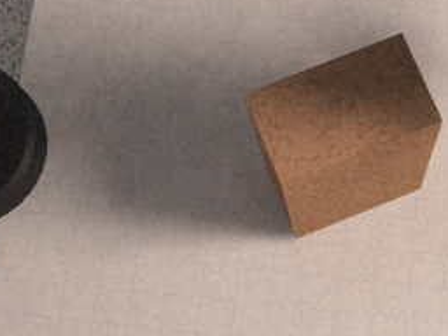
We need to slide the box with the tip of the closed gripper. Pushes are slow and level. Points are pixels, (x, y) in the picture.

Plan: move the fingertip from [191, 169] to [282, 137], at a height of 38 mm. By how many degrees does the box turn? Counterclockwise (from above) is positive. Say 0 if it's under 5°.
-7
